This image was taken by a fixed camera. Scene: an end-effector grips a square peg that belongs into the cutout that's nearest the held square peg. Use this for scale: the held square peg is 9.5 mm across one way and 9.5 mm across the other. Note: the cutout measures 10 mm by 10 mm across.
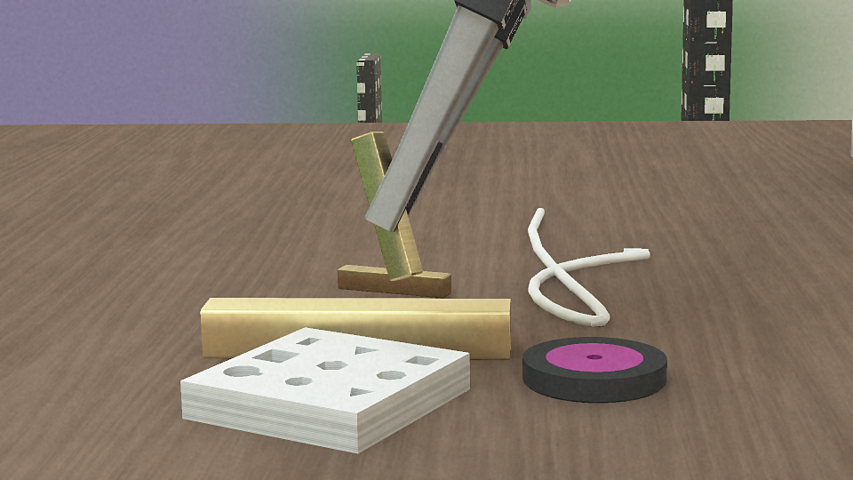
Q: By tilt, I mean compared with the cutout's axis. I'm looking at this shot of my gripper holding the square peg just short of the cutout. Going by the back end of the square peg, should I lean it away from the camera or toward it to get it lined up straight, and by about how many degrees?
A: Toward the camera, 17°
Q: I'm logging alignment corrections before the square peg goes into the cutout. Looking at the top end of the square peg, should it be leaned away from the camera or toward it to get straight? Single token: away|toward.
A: toward
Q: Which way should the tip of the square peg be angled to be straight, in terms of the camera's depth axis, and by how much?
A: Away from the camera, 17°
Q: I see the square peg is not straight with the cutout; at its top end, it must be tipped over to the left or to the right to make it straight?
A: It must be tipped to the right.
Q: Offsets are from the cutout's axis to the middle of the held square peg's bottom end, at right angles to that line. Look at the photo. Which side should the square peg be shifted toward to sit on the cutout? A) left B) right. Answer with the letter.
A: B
